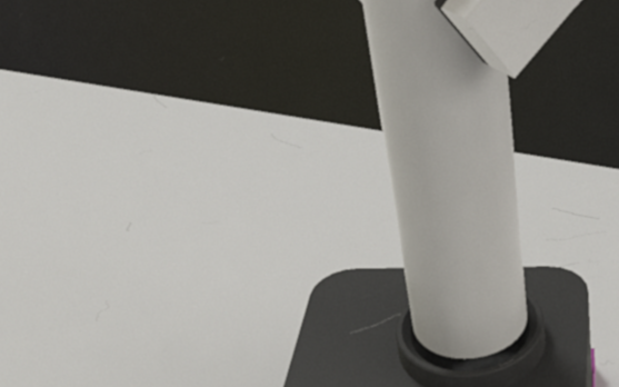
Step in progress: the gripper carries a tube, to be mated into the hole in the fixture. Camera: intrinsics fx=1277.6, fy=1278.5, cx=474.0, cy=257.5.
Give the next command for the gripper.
It's lined up and straight, so push it straight in.
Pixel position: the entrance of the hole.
(469, 323)
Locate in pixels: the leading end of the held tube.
(469, 319)
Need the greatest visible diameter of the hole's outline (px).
120 px
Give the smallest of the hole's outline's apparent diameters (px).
79 px
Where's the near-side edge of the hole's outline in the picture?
(474, 364)
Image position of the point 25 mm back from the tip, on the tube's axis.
(460, 239)
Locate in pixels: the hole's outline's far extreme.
(464, 285)
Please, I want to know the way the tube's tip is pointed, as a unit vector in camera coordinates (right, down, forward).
[0.09, 0.78, 0.62]
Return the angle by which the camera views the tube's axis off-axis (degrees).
49°
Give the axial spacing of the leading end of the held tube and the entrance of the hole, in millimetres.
1.4 mm
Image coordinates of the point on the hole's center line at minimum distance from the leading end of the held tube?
(468, 319)
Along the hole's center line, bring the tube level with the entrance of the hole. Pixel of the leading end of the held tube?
(470, 323)
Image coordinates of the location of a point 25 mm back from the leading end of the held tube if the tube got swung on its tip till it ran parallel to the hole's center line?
(460, 239)
